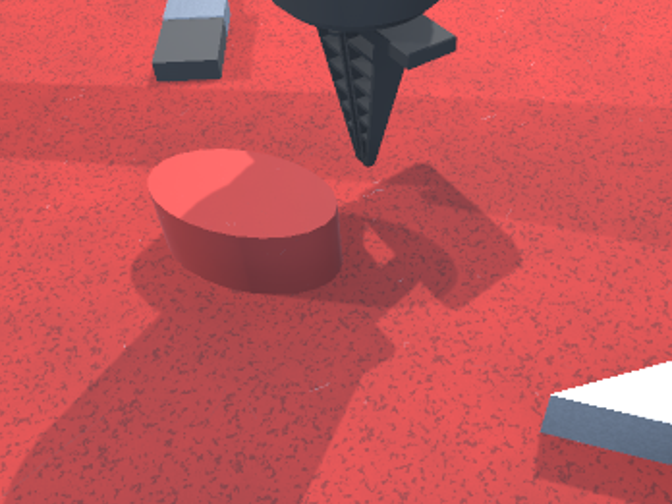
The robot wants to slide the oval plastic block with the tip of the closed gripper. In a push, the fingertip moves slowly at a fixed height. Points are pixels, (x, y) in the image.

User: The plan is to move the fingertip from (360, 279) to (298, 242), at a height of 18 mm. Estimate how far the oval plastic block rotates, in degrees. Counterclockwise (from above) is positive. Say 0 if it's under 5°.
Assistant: 0
